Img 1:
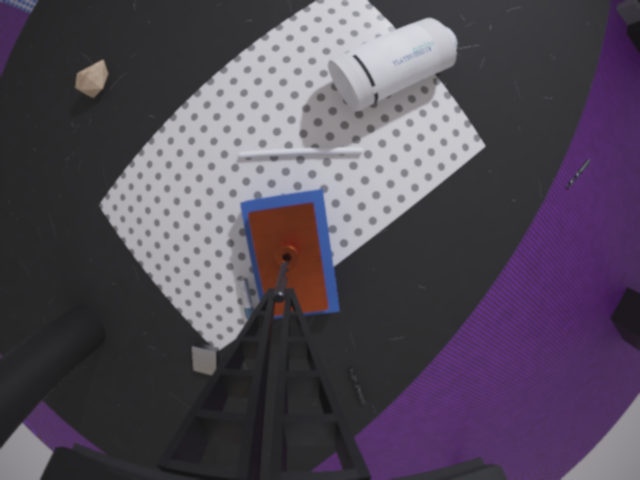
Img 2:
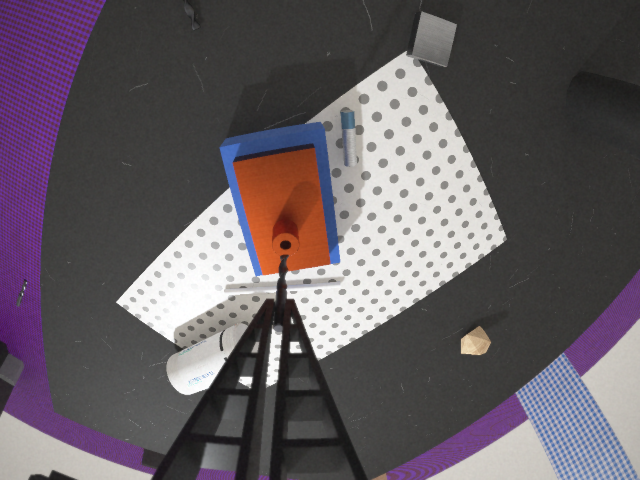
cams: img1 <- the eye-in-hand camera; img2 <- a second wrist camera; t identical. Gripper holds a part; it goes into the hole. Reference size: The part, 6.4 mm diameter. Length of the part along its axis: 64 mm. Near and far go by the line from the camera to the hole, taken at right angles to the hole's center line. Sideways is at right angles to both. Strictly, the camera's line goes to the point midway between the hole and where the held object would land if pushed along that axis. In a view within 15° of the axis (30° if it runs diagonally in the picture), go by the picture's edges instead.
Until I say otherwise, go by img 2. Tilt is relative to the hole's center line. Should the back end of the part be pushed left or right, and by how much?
Right, 4°

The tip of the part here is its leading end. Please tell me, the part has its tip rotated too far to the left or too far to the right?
Too far to the right.
